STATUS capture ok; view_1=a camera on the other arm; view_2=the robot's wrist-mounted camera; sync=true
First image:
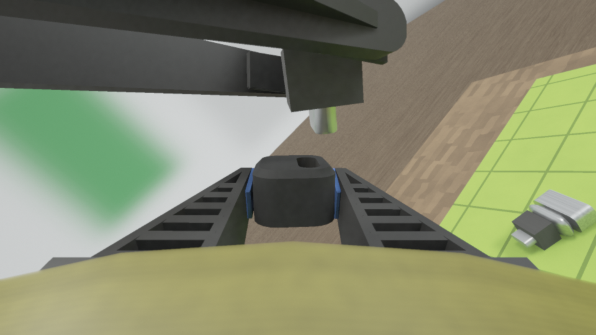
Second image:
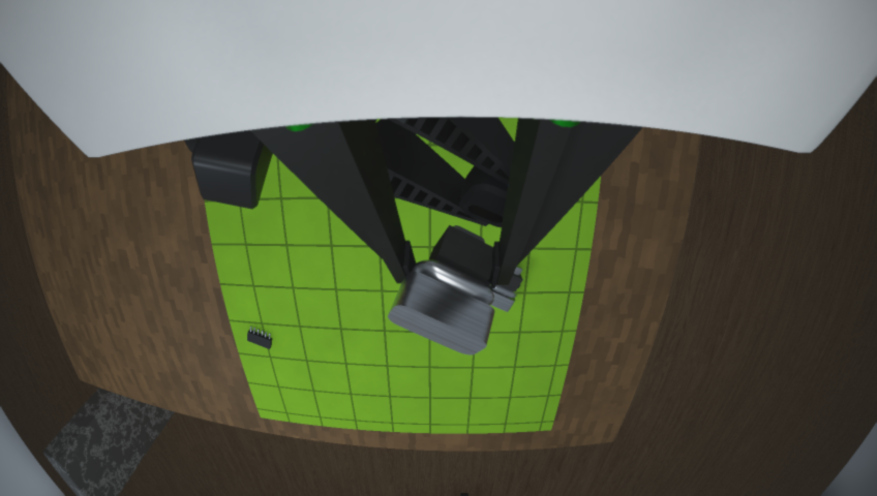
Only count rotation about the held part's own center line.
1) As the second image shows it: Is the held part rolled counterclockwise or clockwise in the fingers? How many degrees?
clockwise, 25°
